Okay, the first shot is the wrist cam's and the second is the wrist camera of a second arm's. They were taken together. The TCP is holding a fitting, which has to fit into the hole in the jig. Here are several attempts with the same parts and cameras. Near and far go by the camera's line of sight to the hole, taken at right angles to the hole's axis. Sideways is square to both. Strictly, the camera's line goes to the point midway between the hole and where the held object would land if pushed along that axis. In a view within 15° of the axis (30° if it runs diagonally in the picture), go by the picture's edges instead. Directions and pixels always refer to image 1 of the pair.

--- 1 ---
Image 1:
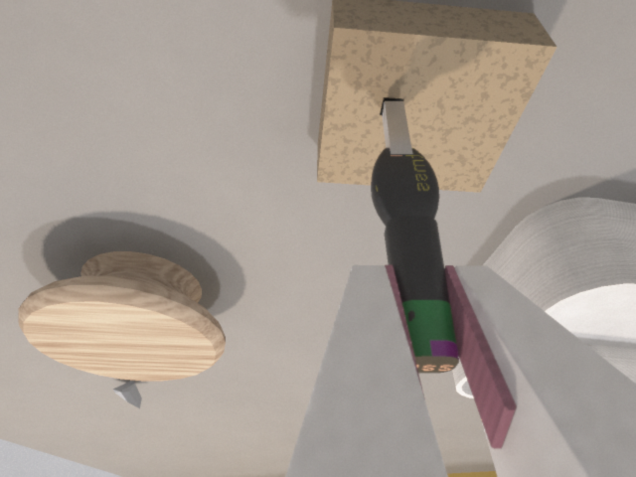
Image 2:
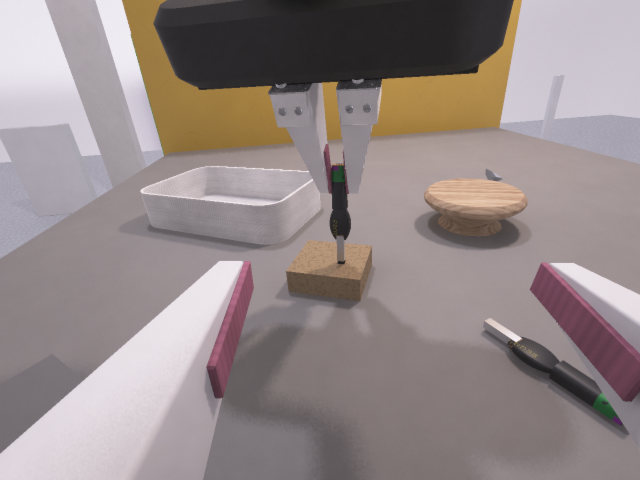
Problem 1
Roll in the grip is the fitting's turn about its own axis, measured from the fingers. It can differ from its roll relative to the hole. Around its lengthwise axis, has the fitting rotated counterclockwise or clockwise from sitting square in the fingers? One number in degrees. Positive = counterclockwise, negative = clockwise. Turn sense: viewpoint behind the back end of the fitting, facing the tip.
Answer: 0
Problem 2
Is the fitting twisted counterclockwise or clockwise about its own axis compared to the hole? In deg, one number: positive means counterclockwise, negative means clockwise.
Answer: +5
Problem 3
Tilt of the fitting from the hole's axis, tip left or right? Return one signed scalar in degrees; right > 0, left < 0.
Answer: +1
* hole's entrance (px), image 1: (391, 107)

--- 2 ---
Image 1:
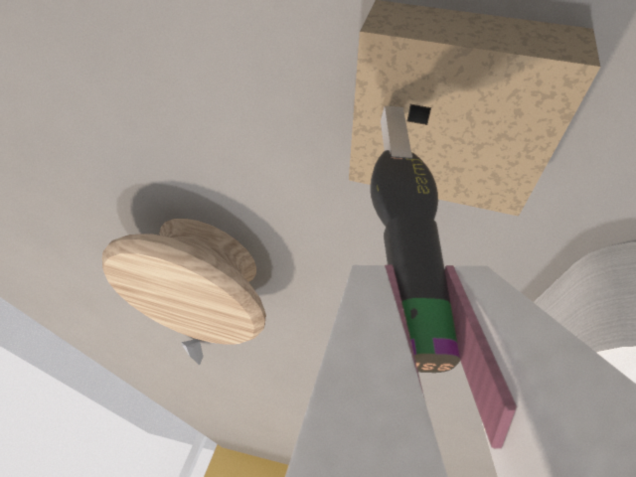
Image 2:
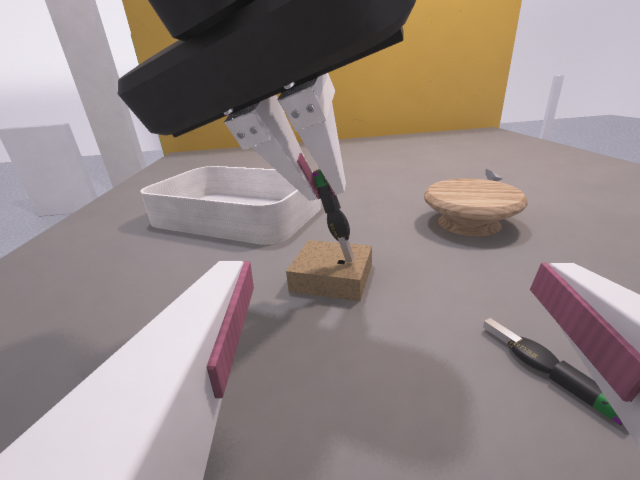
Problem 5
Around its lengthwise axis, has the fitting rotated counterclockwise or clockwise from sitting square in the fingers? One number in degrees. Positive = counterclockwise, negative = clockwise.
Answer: -6
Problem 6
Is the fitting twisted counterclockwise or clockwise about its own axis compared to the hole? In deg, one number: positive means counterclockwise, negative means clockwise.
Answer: -6
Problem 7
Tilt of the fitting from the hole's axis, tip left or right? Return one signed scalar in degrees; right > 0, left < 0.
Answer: -16
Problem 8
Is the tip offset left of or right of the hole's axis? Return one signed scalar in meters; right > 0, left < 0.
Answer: -0.007
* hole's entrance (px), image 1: (418, 114)

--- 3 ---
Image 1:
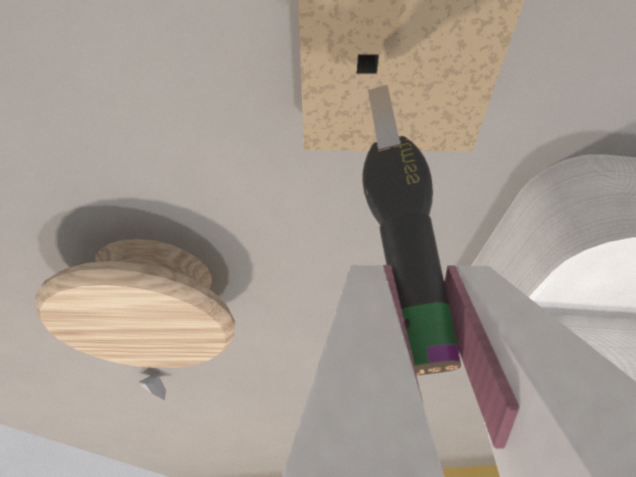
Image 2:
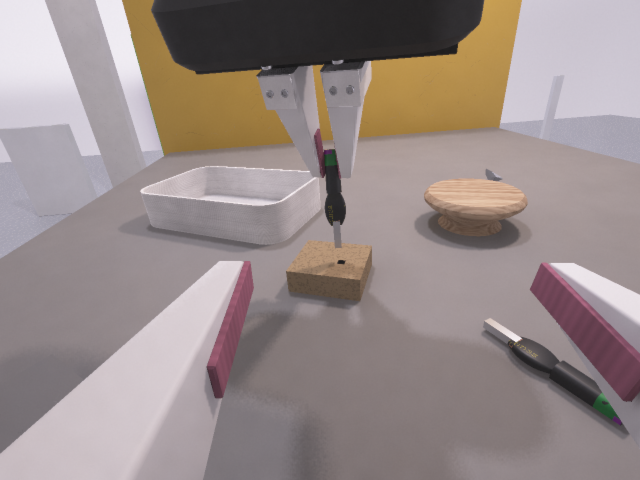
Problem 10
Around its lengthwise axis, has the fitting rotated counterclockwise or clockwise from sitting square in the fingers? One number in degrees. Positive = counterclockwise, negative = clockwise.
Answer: +17
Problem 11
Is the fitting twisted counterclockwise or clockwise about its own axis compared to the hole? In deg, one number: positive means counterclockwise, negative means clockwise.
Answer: +17
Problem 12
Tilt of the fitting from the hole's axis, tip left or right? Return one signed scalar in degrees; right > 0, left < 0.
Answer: -2
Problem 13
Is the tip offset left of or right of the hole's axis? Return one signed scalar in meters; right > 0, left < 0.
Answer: +0.002
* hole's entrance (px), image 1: (367, 64)

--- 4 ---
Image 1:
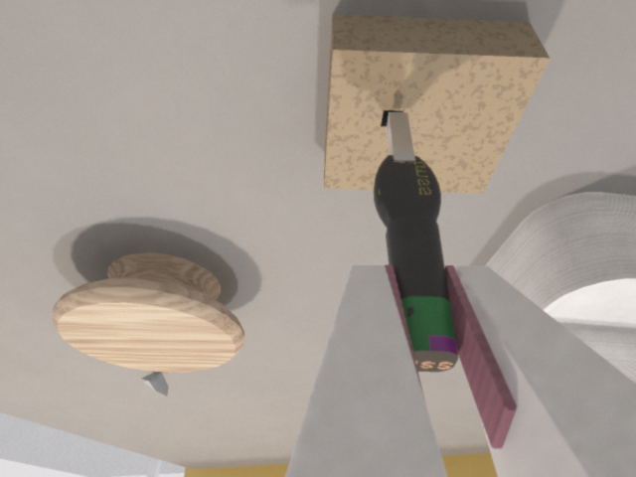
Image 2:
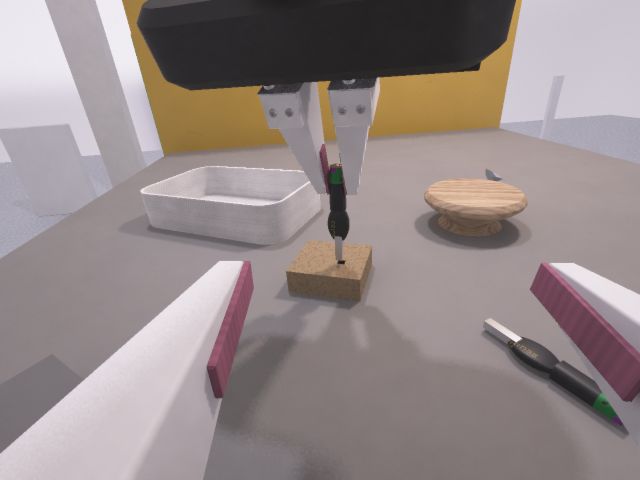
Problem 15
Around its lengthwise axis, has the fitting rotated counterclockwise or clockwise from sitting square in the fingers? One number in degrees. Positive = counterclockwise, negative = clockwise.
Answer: 0
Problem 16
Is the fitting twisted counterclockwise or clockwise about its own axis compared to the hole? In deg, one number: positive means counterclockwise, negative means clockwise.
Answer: +2
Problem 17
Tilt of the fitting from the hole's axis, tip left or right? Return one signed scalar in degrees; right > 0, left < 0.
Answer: +1
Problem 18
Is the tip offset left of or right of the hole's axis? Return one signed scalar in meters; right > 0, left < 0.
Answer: +0.001
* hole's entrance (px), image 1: (391, 118)

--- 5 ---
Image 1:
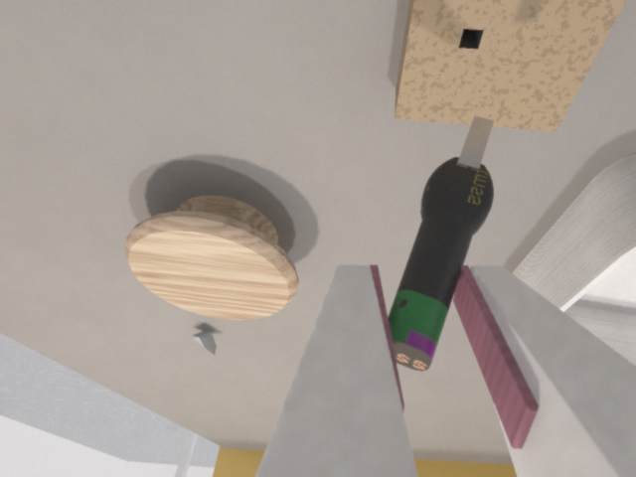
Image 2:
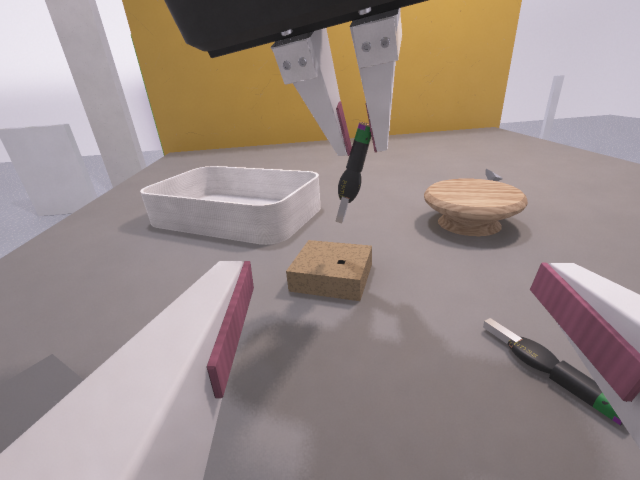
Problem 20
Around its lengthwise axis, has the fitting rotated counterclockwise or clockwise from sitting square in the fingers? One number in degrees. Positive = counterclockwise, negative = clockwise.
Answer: 0
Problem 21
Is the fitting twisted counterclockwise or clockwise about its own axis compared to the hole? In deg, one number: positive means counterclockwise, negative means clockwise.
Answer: 0
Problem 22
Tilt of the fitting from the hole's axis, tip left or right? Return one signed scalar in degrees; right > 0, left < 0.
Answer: +15
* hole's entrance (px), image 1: (470, 39)

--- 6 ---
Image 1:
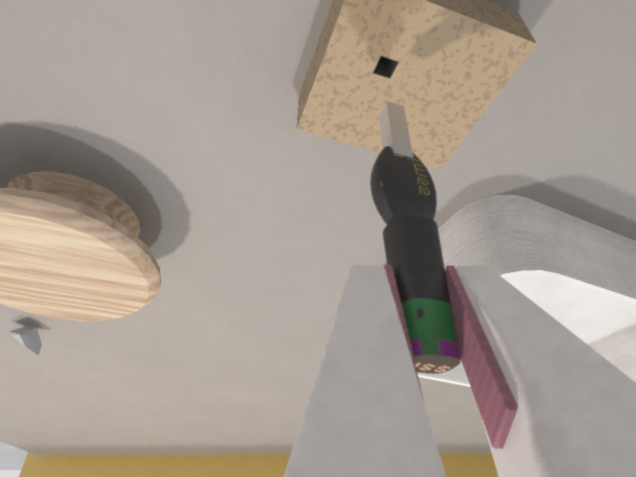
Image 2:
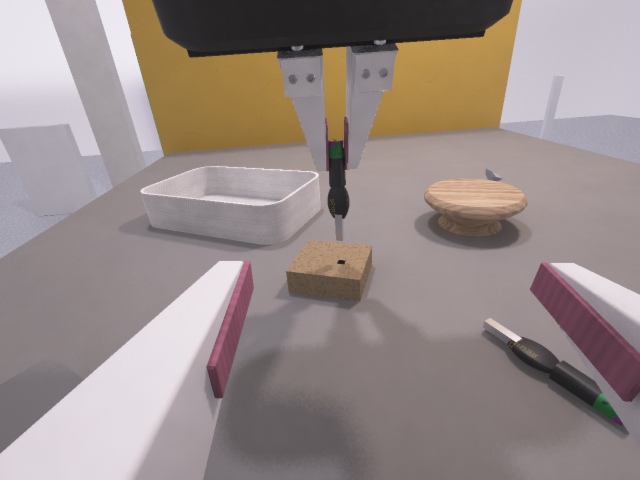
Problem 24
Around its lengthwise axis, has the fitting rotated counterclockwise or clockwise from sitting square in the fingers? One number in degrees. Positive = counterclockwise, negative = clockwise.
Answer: -17
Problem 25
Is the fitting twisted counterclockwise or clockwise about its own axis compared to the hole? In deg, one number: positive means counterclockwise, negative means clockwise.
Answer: +2
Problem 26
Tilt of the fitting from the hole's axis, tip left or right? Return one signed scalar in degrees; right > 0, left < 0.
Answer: 0
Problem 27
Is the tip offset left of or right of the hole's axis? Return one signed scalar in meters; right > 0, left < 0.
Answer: 0.000
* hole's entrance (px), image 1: (385, 67)
